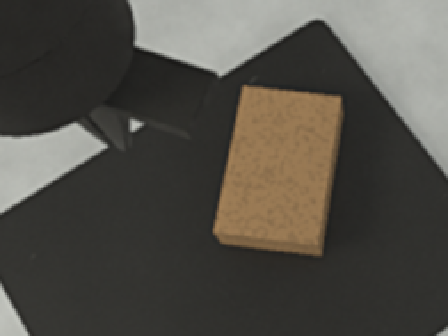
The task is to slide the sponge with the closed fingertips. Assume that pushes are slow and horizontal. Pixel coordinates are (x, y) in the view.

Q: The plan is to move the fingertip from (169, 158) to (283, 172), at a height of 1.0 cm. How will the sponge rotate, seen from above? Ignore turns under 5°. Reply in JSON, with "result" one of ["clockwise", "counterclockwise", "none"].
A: {"result": "none"}

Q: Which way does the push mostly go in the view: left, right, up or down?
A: right
